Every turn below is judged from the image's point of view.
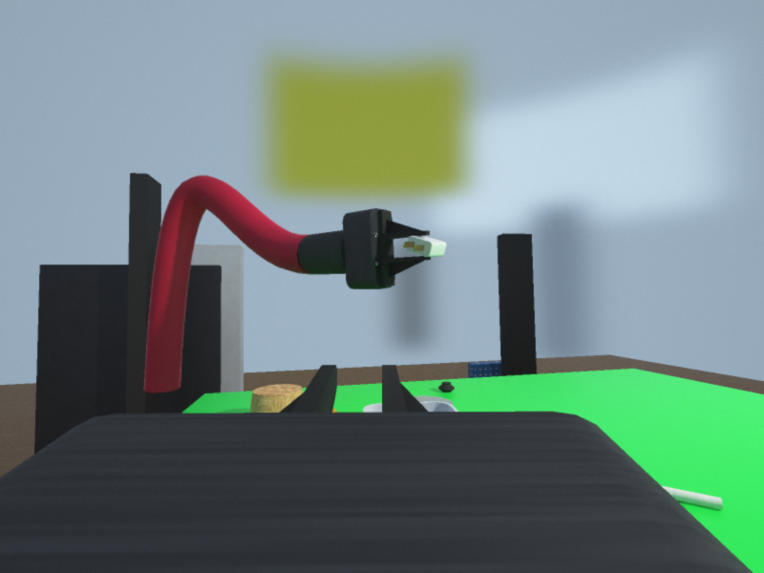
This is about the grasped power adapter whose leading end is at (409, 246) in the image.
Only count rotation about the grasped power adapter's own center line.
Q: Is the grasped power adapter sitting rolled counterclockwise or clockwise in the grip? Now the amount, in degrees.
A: Clockwise, 19°
